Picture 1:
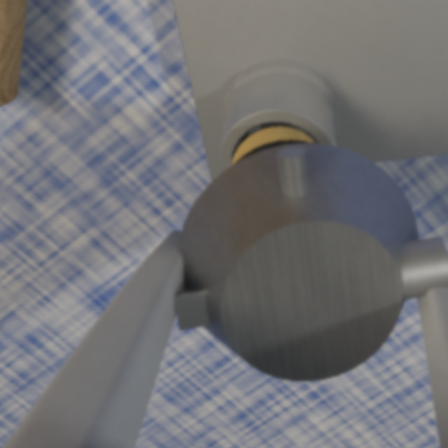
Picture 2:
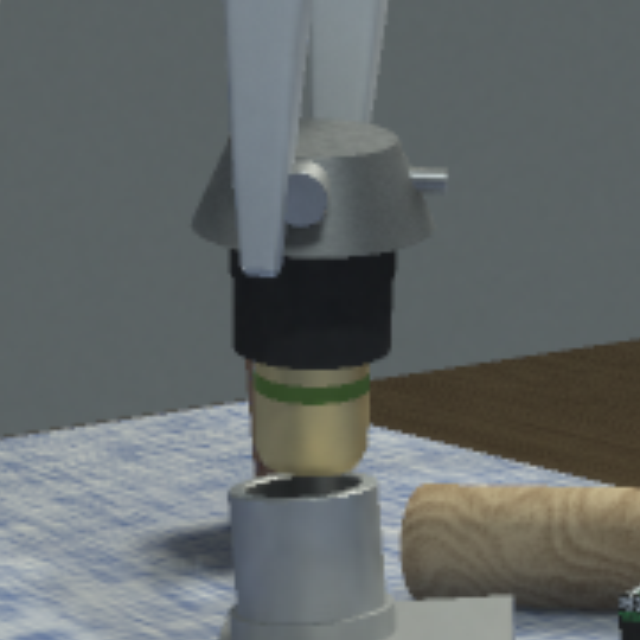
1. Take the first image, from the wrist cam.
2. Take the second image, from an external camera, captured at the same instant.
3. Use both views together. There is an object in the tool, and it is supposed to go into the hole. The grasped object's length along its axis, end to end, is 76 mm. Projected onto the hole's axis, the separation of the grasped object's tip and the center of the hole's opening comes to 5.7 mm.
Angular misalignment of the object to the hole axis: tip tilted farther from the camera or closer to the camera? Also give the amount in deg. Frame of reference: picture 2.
Farther, 9 degrees
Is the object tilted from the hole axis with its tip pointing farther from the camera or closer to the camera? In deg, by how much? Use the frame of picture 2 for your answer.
Farther, 9 degrees
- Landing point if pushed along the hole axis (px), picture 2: (313,484)
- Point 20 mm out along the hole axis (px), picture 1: (275,198)
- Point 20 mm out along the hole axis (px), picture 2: (296,399)
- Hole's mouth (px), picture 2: (302,484)
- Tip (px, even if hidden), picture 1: (276,165)
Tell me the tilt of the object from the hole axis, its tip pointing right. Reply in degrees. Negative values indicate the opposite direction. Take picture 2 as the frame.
-4
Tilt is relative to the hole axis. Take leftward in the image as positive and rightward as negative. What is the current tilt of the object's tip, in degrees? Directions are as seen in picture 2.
4°
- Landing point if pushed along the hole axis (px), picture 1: (277,156)
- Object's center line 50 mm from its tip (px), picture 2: (313,251)
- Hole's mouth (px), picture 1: (277,163)
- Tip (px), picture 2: (311,460)
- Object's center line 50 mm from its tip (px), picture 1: (297,245)
